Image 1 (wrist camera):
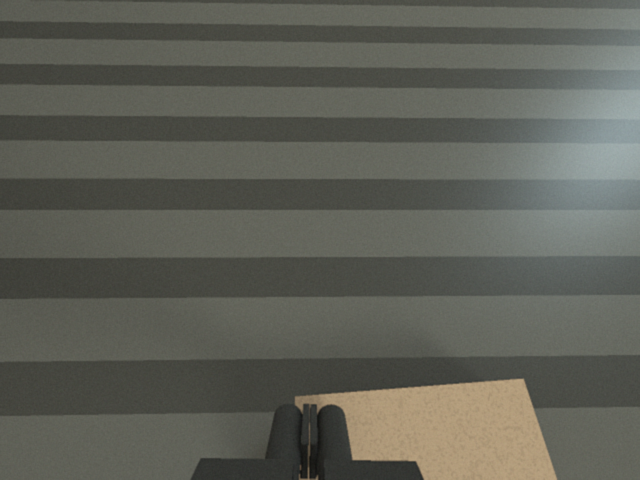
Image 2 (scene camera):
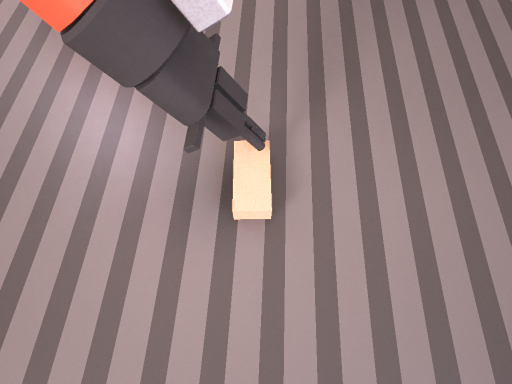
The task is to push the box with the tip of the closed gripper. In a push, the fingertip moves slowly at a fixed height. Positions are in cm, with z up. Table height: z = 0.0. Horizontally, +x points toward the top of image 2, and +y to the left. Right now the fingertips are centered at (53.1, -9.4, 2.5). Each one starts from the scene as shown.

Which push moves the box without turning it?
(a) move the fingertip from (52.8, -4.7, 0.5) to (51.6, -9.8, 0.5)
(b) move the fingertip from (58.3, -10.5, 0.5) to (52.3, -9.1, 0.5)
(b)

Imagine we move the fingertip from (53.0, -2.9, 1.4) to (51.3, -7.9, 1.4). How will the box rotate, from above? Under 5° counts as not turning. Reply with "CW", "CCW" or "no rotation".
CW

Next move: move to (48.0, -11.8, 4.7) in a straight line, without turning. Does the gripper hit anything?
No.

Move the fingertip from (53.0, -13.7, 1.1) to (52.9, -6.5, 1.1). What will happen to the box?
It slides, and turns counterclockwise by about 50° (seen from above).

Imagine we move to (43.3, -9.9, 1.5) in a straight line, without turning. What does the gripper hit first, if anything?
The box

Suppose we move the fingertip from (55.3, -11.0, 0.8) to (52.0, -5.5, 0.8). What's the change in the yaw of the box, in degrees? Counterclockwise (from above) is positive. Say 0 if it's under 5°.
28
